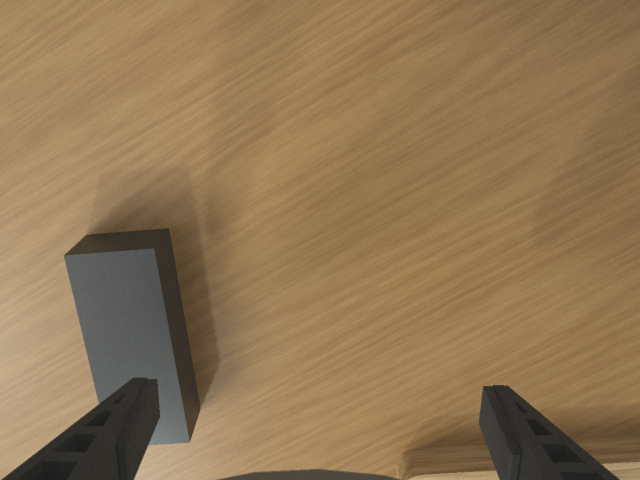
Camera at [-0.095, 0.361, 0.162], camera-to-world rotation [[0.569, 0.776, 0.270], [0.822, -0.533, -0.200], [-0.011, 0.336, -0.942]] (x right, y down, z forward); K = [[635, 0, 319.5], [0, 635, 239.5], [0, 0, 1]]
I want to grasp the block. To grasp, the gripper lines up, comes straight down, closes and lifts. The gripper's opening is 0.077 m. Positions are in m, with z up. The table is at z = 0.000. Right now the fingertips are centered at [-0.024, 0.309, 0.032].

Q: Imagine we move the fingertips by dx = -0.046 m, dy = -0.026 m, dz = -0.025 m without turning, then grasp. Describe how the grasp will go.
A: It's held firmly, and lifts cleanly.

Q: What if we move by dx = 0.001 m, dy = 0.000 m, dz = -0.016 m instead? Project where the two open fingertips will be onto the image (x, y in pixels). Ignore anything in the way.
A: [177, 367] and [468, 373]

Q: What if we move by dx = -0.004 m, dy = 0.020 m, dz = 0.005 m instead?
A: [209, 354] and [553, 361]

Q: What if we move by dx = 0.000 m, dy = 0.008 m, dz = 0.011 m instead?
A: [173, 409] and [522, 417]
